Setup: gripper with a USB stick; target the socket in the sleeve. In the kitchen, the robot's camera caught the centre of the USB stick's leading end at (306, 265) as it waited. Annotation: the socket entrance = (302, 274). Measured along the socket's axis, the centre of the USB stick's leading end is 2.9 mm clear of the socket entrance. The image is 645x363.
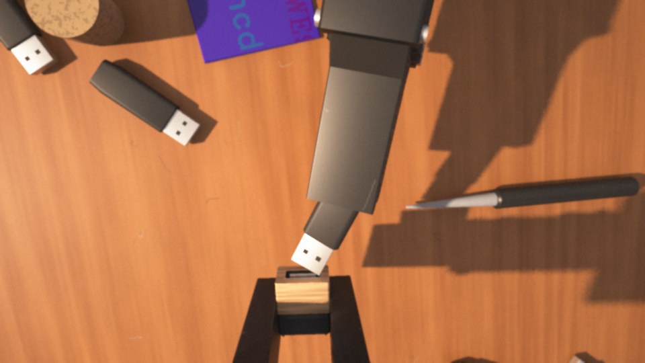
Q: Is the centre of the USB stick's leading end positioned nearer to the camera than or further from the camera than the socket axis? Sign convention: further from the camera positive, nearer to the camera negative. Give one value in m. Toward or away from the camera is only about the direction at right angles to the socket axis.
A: 0.0010
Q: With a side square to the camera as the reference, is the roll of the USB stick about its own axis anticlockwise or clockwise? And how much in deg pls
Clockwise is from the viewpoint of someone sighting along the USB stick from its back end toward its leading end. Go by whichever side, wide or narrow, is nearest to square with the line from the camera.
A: 3° clockwise
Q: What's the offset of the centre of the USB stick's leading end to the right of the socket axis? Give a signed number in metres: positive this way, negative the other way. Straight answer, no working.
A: 0.0016
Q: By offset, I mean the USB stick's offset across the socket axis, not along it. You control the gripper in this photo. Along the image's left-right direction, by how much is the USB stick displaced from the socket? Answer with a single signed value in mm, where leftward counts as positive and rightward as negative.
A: -1.6 mm
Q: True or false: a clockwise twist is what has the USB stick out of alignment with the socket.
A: True
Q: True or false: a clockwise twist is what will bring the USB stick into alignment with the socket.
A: False
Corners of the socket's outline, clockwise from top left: (286, 270), (319, 269), (319, 277), (285, 278)
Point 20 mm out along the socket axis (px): (300, 224)
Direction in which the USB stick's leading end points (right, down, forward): [-0.44, 0.86, 0.26]
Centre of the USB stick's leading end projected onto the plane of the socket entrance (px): (307, 272)
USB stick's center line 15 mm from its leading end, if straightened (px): (305, 228)
